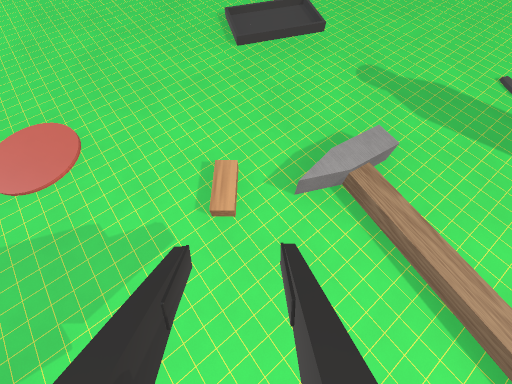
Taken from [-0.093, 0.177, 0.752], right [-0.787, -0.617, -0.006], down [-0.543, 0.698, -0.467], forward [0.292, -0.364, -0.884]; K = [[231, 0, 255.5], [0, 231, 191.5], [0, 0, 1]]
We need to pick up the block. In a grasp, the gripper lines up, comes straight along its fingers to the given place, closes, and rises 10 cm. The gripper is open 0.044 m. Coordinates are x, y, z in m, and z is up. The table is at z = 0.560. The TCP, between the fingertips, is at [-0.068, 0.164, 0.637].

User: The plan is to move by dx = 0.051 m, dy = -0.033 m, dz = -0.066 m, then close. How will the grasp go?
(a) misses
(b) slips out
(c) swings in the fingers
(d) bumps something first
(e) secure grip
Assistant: e

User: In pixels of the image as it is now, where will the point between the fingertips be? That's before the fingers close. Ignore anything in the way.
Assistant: [221, 204]
